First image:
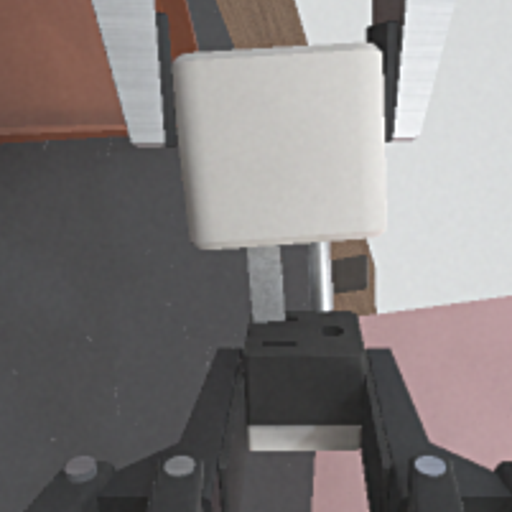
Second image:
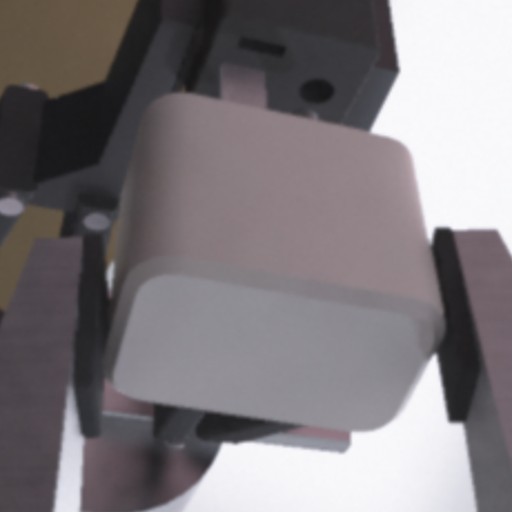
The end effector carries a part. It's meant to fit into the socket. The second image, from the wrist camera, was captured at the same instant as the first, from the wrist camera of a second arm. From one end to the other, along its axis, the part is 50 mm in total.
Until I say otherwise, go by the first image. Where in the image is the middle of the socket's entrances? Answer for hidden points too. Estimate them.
[304, 330]
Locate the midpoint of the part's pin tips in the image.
[294, 313]
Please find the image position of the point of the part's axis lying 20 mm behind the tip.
[287, 217]
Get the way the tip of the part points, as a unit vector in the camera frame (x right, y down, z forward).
[0.07, 0.97, 0.25]
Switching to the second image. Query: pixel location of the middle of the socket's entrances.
[280, 83]
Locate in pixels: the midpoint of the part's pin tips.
[264, 110]
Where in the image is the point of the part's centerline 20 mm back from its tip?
[267, 196]
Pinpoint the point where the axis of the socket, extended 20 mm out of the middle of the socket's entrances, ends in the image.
[286, 183]
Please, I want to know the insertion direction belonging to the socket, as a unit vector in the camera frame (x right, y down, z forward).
[-0.06, -0.76, 0.65]
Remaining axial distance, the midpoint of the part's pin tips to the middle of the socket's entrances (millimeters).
5 mm
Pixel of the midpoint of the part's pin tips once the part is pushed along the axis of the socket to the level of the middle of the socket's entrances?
[263, 87]
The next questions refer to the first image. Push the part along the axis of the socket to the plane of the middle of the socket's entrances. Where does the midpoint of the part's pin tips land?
[294, 334]
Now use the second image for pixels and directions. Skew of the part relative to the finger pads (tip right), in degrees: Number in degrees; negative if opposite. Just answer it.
1.7
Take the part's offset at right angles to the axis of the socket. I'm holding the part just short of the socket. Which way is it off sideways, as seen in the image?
Left.
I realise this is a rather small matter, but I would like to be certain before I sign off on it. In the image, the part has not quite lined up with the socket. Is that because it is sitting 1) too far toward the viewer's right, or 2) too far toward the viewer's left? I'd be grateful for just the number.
2
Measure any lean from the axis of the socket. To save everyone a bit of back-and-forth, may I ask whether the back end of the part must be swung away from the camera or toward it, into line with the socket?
Away
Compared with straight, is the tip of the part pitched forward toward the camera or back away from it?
The tip is pitched back away from the camera.
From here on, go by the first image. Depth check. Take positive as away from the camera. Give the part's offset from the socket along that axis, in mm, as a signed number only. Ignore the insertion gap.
-2
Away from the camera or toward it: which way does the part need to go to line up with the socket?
away
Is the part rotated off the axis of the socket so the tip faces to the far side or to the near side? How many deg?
9.7 degrees to the near side
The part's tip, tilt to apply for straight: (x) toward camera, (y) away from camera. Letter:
y
